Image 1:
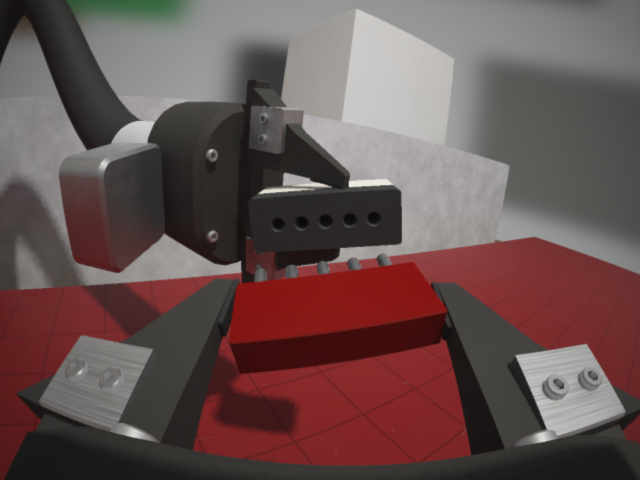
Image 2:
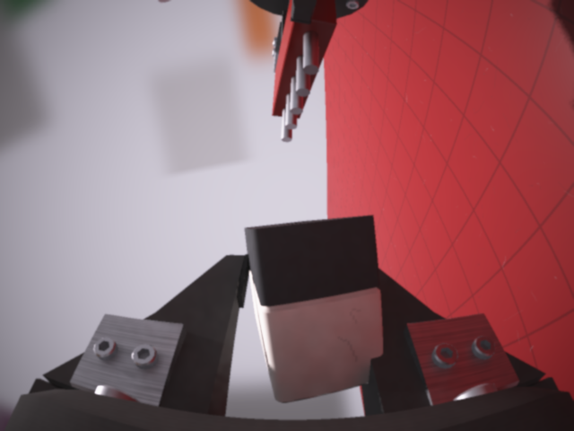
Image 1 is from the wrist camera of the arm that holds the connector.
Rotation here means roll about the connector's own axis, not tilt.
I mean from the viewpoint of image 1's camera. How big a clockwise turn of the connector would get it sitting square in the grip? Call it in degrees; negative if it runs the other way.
3
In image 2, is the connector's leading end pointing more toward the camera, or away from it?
Toward
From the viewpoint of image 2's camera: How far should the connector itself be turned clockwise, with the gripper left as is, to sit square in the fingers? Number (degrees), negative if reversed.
-3
